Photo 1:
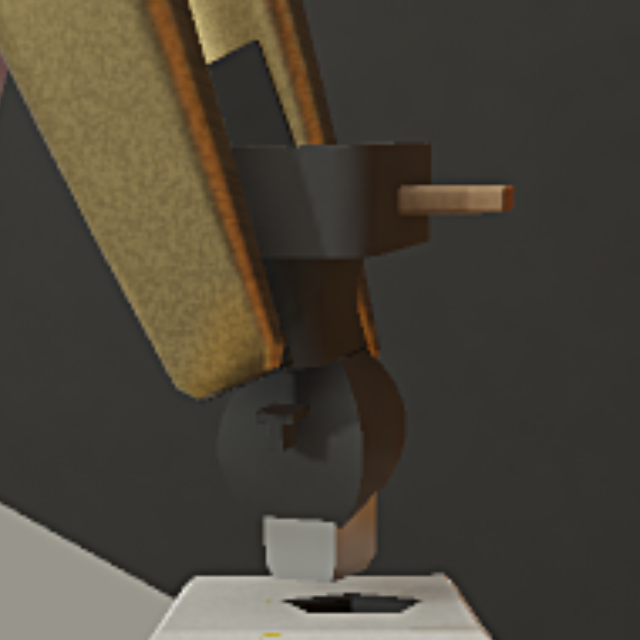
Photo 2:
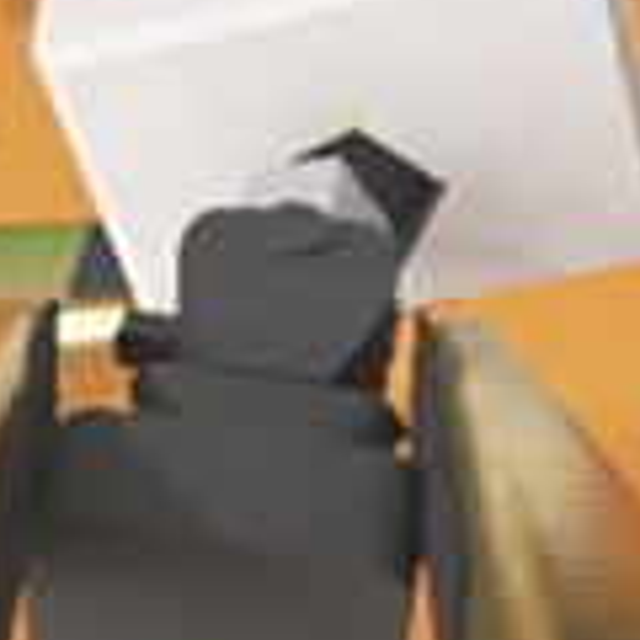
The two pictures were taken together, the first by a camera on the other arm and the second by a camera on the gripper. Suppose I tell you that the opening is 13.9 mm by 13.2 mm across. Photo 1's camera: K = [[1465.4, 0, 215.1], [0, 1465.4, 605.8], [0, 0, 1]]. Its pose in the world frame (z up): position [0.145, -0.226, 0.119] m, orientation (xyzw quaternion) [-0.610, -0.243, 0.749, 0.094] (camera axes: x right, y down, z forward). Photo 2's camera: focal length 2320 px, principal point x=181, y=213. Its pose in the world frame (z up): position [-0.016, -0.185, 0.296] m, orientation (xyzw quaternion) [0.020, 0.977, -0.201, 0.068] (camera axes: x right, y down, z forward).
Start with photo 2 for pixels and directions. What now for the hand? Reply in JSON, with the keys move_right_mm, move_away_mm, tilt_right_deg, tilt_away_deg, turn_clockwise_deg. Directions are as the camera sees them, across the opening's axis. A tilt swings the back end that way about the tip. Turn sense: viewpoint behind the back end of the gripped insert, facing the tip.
{"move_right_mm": 2.7, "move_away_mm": 3.3, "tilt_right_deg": 9, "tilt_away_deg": -2, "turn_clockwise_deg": -18}
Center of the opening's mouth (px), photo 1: x=352, y=603
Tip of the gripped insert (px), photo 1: x=315, y=569
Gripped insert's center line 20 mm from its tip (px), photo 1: x=314, y=376
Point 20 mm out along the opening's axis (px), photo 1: x=352, y=411
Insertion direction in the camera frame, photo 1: [0.01, 0.99, 0.15]
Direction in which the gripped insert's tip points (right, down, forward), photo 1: [0.03, 0.95, 0.30]
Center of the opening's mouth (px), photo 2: x=349, y=206
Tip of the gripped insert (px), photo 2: x=314, y=204
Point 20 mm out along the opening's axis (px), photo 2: x=352, y=380
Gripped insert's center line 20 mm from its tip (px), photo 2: x=270, y=388
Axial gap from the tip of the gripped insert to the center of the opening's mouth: 0.38 cm
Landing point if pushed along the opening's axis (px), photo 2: x=314, y=173
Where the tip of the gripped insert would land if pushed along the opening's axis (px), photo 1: x=315, y=605
